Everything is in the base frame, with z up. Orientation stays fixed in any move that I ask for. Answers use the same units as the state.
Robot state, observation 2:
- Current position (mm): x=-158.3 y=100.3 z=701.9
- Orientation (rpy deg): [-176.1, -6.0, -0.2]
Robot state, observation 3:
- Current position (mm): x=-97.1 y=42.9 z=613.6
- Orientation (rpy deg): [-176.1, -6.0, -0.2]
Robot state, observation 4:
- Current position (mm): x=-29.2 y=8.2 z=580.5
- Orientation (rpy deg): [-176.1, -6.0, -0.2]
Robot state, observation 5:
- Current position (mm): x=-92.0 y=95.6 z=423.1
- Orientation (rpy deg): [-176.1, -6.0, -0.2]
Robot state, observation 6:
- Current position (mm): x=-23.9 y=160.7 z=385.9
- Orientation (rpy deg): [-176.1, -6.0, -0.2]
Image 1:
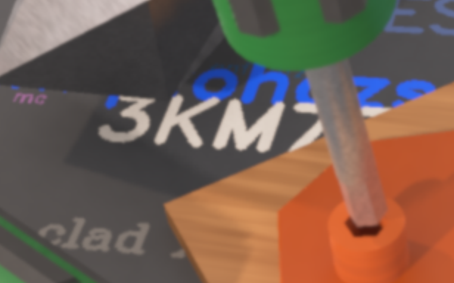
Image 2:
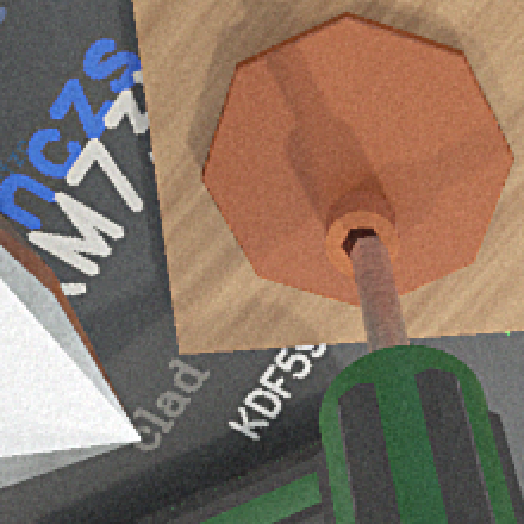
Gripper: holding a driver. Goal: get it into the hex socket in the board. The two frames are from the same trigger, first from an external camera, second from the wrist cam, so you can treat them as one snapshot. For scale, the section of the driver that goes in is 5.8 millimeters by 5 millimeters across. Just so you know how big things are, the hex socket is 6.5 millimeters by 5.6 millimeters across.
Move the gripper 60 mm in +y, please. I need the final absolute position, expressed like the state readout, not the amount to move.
x=-23.9 y=220.7 z=385.9
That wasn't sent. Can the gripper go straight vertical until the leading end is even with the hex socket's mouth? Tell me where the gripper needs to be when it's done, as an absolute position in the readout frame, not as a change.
x=-23.9 y=160.7 z=383.2
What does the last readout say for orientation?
[-176.1, -6.0, -0.2]
